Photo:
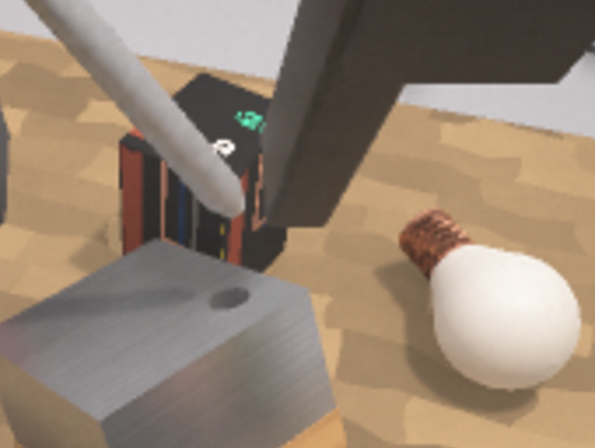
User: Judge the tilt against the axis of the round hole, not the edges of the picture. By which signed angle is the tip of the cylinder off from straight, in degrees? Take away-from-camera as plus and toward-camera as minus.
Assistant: +11°
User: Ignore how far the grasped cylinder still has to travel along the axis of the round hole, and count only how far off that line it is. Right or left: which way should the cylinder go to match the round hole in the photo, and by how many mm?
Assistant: Left, 6.4 mm
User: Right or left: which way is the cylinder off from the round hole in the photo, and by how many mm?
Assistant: Right, 6.4 mm
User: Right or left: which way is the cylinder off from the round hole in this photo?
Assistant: It's off to the right.
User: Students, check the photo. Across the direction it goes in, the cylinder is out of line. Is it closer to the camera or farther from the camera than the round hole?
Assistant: Closer
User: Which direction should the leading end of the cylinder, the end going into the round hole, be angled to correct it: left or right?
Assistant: left
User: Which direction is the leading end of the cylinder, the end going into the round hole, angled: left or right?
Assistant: right
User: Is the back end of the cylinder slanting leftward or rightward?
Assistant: It slants leftward.
